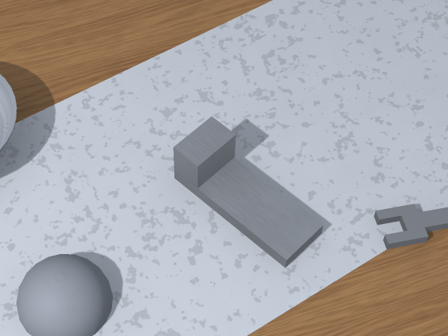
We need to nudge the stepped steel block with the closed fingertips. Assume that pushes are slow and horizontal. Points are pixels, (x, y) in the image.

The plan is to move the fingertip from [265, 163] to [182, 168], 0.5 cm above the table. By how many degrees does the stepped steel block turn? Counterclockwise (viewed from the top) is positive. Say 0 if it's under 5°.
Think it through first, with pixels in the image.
In the image, it goes mostly left.
The center of mass is at [231, 183]. Projected to the push's height, it's at [231, 190].
The push's line passes above the center of mass.
Pushing left, above the center of mass, turns it counterclockwise.
Answer: 29
